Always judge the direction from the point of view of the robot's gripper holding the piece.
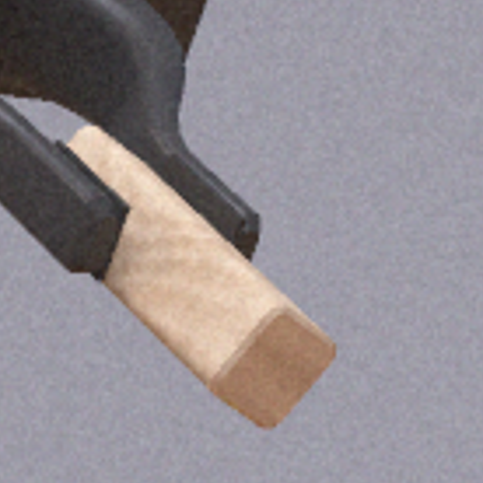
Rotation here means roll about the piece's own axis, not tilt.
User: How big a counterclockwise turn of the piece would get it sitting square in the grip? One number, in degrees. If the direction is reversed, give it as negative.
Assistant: -25

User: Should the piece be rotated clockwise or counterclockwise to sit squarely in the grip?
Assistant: clockwise
